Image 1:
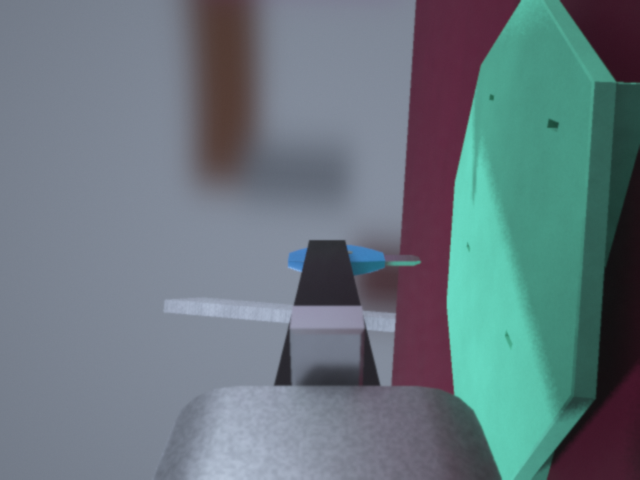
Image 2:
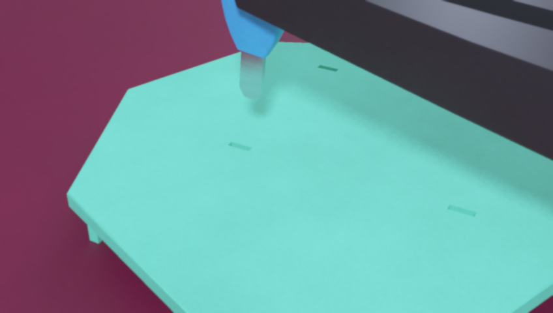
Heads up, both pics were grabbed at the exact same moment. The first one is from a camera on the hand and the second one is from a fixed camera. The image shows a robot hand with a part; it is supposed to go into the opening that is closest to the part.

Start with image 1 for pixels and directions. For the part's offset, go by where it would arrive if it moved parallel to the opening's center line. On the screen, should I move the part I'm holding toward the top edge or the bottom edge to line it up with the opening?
top
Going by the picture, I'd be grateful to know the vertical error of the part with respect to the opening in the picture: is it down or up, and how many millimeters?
Down, 7 mm
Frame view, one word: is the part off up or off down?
down
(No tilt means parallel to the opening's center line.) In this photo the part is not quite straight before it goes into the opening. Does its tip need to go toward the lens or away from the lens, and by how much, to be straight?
Toward the lens, 5°
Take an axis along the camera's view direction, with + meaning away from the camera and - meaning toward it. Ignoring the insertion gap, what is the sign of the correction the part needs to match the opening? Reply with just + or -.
+
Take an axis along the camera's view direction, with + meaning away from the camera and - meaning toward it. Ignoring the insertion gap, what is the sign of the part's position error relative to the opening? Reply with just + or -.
-
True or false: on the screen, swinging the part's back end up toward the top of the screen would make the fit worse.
False
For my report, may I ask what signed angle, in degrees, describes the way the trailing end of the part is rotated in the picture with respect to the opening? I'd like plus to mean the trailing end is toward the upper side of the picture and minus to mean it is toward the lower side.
-4°
